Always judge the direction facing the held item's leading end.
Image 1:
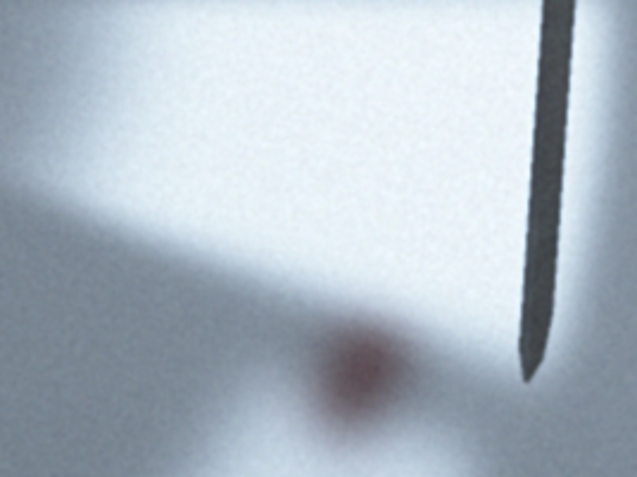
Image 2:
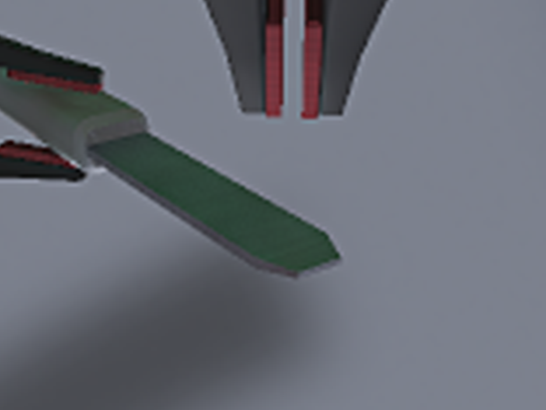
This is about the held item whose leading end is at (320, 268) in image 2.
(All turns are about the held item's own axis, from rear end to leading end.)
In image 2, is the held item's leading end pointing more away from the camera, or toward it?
toward
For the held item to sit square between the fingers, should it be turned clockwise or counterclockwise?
clockwise
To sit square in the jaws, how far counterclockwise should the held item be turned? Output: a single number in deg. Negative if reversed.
-18
